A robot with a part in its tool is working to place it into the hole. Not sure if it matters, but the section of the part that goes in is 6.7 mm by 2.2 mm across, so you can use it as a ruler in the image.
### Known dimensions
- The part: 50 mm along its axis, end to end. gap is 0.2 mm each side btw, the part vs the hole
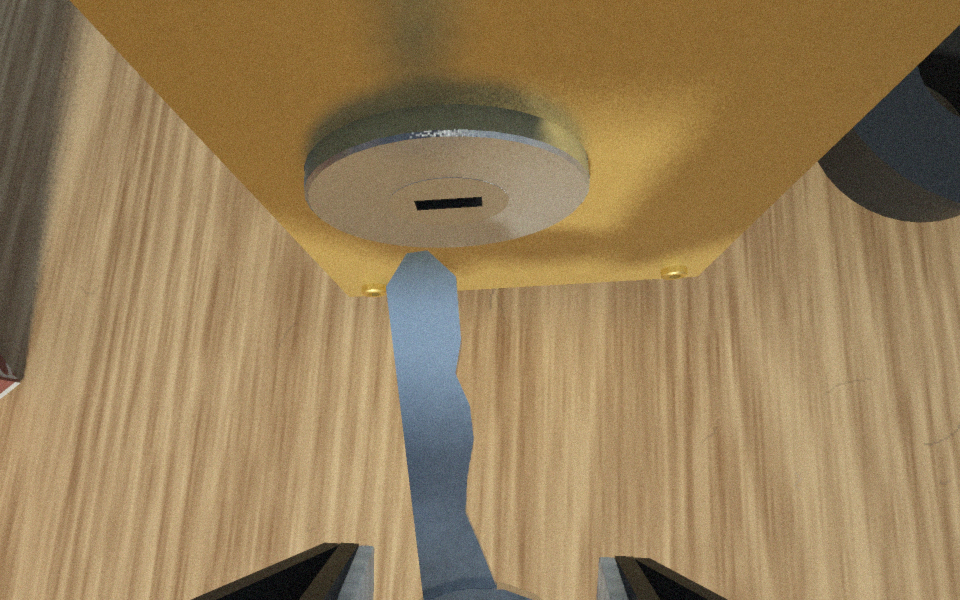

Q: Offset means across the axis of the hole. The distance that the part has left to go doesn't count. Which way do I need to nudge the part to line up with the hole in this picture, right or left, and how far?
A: Right, 3.3 mm

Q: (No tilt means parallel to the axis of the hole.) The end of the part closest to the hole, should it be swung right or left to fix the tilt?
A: It should be swung right.

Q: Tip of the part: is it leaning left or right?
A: Left.

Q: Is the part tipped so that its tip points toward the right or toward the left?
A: Its tip points toward the left.

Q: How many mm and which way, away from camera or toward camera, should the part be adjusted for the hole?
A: 3.7 mm away from the camera.
